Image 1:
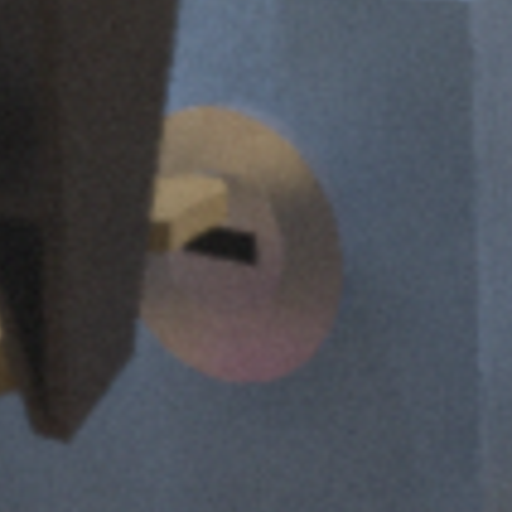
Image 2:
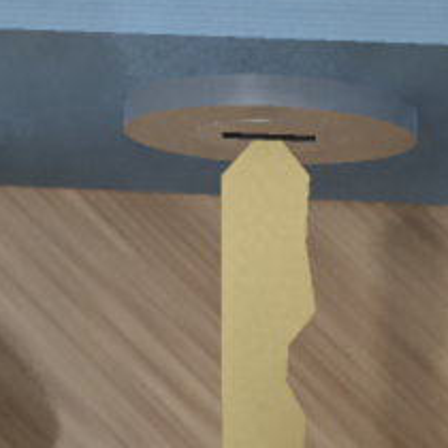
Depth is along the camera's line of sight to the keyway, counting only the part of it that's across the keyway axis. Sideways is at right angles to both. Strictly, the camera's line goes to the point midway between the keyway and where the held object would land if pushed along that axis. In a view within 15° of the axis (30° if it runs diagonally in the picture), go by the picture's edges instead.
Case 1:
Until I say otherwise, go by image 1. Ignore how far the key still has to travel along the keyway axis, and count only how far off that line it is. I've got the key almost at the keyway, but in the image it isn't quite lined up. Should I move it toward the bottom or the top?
bottom
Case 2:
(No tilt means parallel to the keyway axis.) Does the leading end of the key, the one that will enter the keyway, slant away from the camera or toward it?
away
